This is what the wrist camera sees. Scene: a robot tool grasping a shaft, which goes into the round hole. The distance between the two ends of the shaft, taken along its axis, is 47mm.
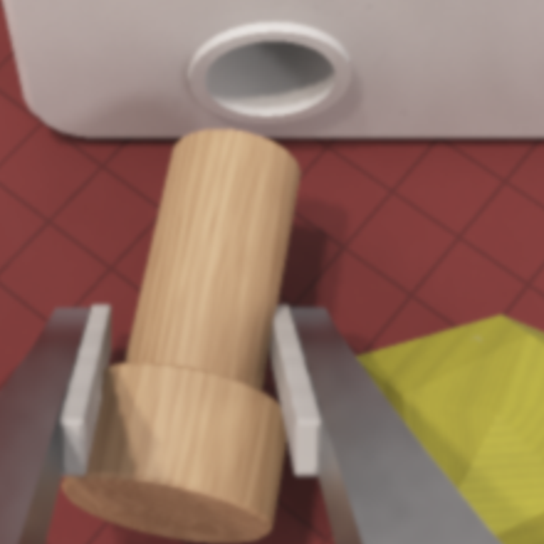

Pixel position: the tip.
(236, 165)

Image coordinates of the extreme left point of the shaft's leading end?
(172, 157)

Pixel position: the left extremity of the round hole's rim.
(204, 82)

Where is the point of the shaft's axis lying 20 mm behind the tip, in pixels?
(208, 302)

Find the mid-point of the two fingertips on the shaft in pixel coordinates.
(190, 326)

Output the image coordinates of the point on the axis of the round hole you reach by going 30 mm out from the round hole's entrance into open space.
(275, 282)

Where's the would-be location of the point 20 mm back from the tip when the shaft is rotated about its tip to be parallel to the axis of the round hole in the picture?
(238, 305)

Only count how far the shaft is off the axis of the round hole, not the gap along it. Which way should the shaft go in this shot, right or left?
It should go right.

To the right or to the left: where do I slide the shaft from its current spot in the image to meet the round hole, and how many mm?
To the right, 4.8 mm
